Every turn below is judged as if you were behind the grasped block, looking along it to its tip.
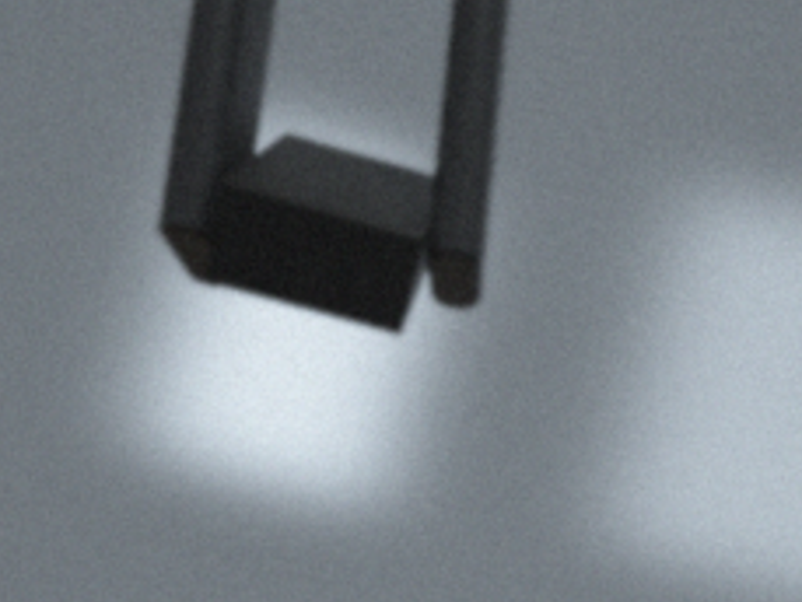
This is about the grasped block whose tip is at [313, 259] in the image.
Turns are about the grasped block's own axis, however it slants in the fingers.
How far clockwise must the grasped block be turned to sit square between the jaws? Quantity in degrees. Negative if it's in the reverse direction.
11
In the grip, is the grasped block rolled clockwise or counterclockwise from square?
Counterclockwise
